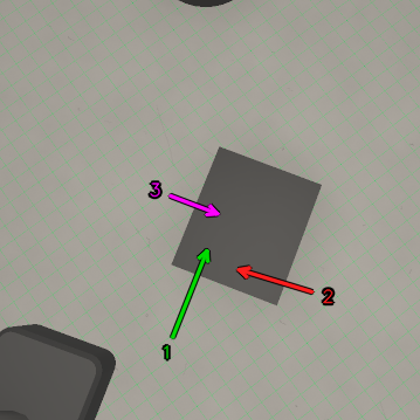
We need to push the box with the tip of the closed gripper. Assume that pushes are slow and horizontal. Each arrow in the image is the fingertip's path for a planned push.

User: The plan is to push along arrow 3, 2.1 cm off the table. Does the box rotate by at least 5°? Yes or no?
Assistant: No
